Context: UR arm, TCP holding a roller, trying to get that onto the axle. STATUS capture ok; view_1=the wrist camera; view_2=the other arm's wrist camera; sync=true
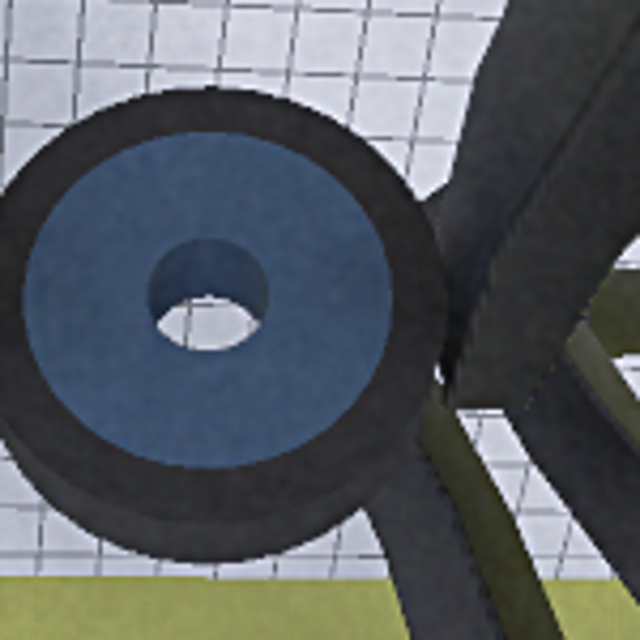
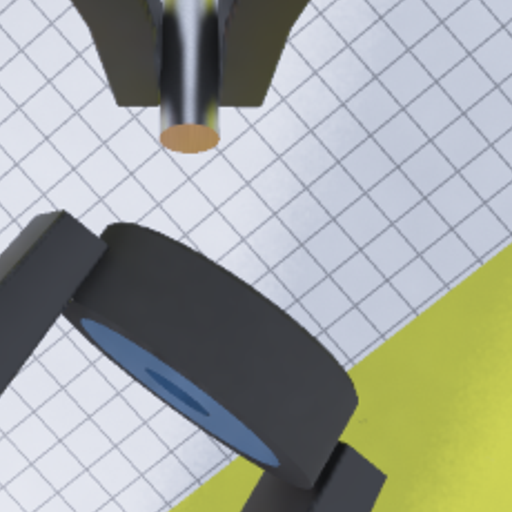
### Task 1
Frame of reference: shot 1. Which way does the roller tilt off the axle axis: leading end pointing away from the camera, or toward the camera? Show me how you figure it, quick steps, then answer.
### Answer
Leading end at [208, 349]
10 mm back along its center line: [207, 303]
If it were straight, that would be at [154, 350]
The difference has a component of 43.1 px toward the camera
At about 10.63 px/mm, that's 43.1 / 10.63 = 4.1 mm
Its back end leans asin(4.1 / 10) = 24° that way, so its leading end points away from the camera
Answer: Away
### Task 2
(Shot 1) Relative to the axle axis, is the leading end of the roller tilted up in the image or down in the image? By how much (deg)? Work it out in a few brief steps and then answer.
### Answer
Leading end at [208, 349]
10 mm back along its center line: [207, 303]
If it were straight, that would be at [154, 350]
The difference has a component of 48.0 px up in the image
At about 12.0 px/mm, that's 48.0 / 12.0 = 4.0 mm
Its back end leans asin(4.0 / 10) = 24° that way, so its leading end points down in the image
Answer: 24° down
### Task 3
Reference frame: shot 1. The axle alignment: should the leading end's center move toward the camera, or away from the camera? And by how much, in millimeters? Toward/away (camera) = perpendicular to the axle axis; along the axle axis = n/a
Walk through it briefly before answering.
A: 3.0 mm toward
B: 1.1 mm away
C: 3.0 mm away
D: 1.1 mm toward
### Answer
Shot 1: leading end at [208, 349], axle at [357, 299]
Shot 2: leading end at [229, 312], axle at [189, 139]
Let g be the gap along the axis, d the offset away from shot 1's camera, and s the offset downward in shot 1
s ≈ 5.0 mm
In shot 1 it looks 12.9 mm out along the axis: 0.38 g + 0.93 d - 0.03 s = 12.9
In shot 2 it looks 22.6 mm out along the axis: 0.88 g + 0.28 d - 0.4 s = 22.6
Solving: g = 27.0 mm, d = 3.0 mm
Answer: A
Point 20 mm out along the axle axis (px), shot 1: [274, 295]
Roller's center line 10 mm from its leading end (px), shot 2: [186, 378]
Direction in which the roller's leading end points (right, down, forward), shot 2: [0.56, -0.72, 0.41]
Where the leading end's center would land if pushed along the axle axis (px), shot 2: [225, 131]
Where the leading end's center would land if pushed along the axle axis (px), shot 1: [329, 348]
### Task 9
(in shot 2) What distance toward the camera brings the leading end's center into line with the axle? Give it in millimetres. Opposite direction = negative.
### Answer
-2.2
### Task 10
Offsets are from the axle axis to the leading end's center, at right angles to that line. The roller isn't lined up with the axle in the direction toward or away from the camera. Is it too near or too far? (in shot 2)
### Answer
Too near
